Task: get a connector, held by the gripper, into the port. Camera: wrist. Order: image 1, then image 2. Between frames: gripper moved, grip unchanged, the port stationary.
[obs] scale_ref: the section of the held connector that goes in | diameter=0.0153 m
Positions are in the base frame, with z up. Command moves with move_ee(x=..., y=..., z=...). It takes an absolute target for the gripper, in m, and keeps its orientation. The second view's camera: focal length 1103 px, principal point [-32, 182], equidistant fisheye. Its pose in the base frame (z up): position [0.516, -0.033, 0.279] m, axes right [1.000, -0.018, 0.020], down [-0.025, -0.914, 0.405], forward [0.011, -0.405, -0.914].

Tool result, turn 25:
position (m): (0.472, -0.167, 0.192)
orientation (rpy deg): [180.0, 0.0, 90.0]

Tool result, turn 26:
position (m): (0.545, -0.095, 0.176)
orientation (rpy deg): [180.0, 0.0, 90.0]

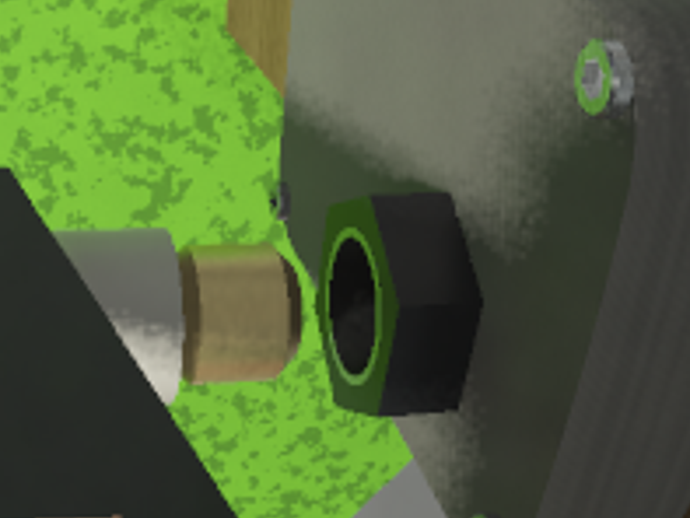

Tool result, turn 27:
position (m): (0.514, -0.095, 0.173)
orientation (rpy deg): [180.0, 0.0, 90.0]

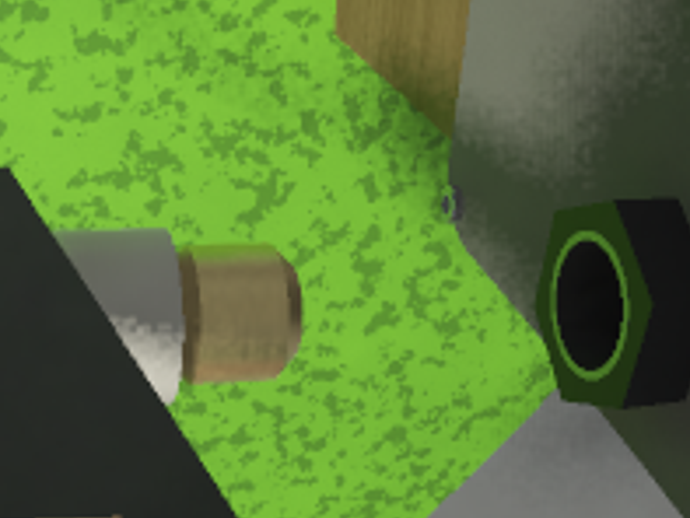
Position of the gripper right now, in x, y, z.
(0.514, -0.095, 0.173)
